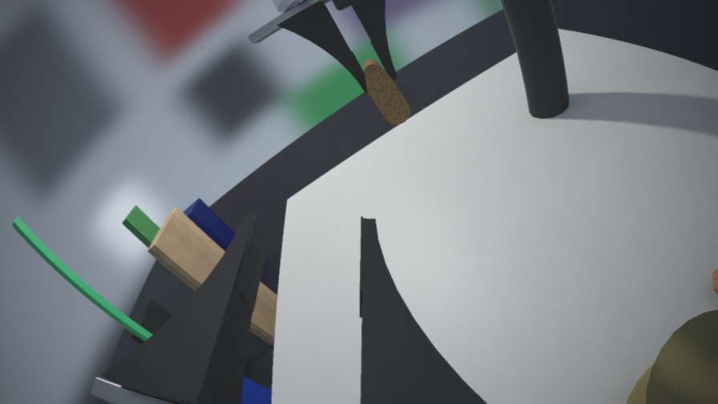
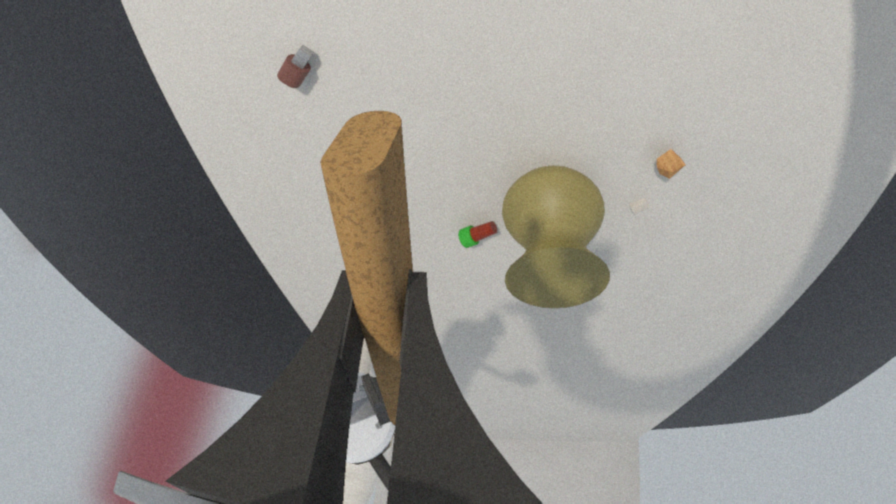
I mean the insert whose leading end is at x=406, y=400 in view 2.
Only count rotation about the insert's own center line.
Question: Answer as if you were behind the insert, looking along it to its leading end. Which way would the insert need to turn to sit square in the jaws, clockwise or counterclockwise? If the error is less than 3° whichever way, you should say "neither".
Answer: counterclockwise
